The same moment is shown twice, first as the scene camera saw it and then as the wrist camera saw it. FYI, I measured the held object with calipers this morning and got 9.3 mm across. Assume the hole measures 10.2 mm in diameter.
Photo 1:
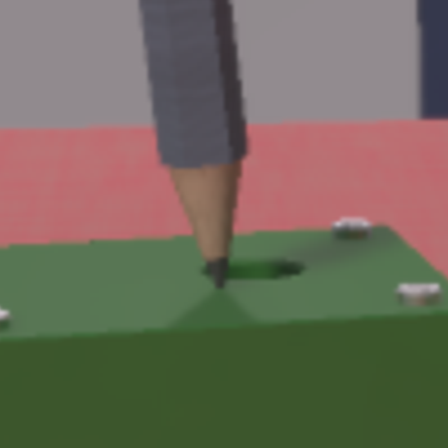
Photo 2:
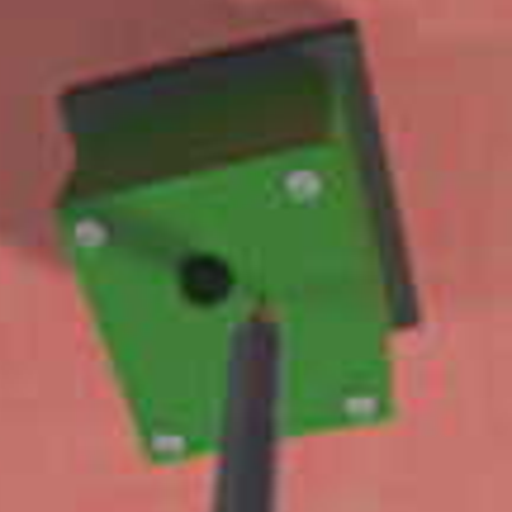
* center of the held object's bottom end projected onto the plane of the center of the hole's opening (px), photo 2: (262, 294)
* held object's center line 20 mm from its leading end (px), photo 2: (256, 364)
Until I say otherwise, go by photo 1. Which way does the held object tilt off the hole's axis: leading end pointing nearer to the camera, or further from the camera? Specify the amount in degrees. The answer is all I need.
0°
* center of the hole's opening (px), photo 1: (253, 269)
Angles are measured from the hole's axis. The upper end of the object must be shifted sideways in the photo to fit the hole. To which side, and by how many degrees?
Right, 5°
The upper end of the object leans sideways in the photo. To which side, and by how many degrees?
Left, 5°
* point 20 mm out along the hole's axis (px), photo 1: (247, 83)
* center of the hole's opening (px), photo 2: (203, 281)
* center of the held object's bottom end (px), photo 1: (220, 287)
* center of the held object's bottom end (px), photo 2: (262, 295)
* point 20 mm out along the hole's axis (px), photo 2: (191, 340)
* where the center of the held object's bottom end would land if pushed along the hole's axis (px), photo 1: (220, 289)
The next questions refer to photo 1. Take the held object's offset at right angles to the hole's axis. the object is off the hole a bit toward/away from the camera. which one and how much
toward, 9.6 mm
